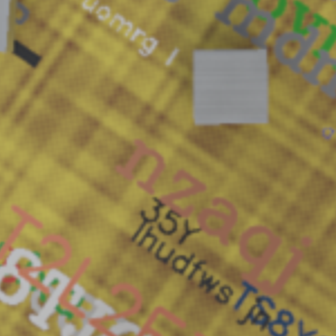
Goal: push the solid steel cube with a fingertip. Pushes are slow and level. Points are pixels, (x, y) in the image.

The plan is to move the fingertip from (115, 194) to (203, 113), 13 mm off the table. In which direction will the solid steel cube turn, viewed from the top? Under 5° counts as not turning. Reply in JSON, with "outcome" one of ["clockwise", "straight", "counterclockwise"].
{"outcome": "straight"}
